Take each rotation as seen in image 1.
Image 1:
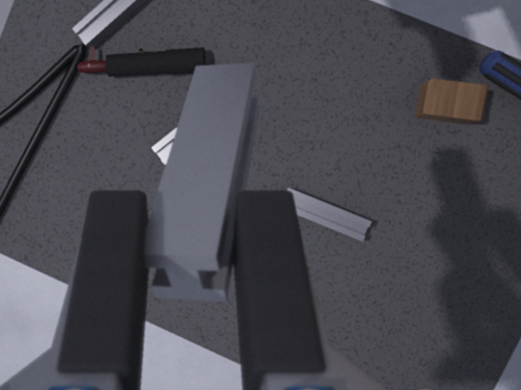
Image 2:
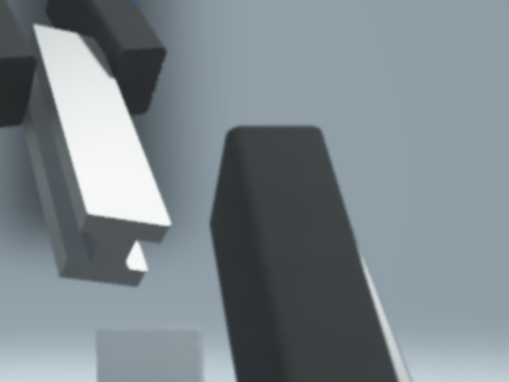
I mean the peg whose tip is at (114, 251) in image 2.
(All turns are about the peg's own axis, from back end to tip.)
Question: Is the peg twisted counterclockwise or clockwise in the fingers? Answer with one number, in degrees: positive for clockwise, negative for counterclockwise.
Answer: -10

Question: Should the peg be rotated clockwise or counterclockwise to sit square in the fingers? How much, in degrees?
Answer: clockwise, 10°
